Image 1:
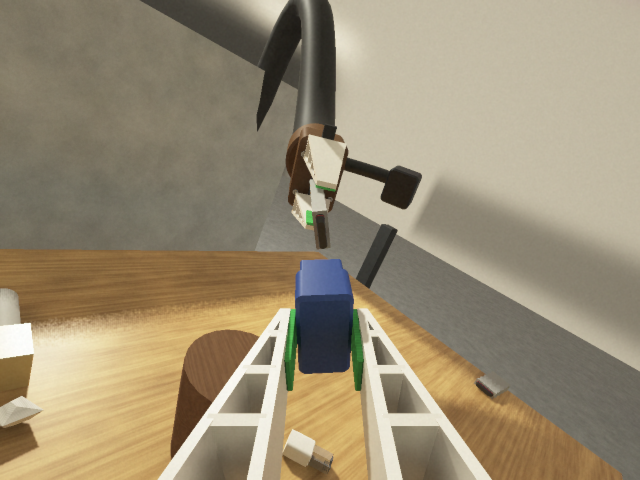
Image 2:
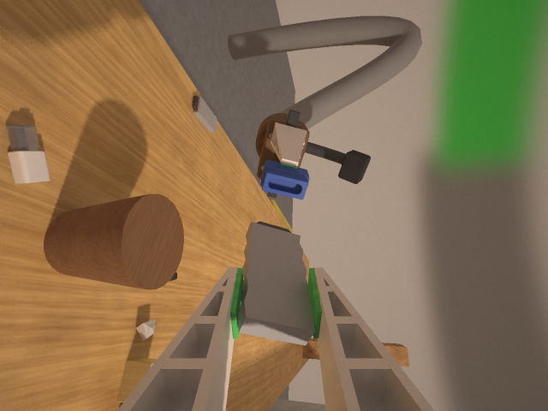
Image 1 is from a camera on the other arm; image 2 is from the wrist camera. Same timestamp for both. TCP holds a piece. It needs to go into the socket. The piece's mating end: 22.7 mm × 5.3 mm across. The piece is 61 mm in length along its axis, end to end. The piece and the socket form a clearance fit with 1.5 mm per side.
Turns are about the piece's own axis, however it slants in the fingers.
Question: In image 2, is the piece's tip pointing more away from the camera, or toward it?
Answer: away
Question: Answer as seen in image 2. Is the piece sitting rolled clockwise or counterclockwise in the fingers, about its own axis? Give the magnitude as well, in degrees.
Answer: clockwise, 20°
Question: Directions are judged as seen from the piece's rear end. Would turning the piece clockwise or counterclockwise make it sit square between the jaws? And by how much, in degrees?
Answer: counterclockwise, 20°
